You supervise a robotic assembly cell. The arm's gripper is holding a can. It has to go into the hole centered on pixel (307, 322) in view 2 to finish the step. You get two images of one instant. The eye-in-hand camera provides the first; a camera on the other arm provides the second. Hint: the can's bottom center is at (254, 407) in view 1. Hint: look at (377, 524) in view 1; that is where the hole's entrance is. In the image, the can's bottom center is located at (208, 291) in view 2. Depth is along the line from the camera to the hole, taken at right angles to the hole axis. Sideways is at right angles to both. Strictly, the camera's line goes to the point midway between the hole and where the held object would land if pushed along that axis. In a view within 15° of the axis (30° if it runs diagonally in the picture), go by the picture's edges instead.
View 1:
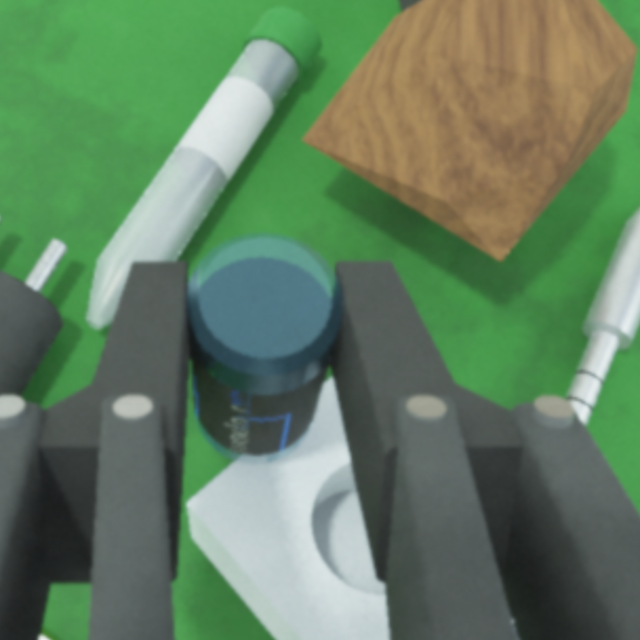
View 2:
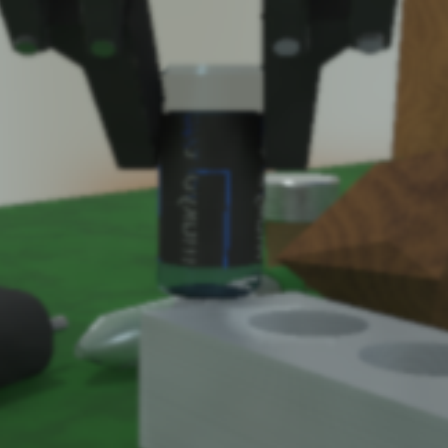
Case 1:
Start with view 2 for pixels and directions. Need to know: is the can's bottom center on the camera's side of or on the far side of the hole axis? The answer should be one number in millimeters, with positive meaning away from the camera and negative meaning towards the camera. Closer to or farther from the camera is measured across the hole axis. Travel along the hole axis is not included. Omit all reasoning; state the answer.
24.1
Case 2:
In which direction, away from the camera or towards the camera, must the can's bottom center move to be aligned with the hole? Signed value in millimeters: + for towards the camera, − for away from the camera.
24.1
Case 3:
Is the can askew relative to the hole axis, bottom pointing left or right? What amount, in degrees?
0 deg
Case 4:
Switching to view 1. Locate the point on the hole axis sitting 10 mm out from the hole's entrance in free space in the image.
(386, 512)
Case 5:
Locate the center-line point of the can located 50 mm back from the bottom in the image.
(264, 301)
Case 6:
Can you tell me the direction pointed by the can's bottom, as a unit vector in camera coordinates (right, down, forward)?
[0.00, 0.48, 0.88]
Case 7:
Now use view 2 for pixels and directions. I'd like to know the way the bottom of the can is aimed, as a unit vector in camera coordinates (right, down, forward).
[0.00, 0.96, 0.27]
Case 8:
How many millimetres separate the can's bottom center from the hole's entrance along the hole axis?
1.3 mm
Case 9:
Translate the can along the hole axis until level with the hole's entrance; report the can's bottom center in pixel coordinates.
(208, 297)
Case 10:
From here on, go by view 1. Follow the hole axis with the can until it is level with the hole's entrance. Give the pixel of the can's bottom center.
(253, 409)
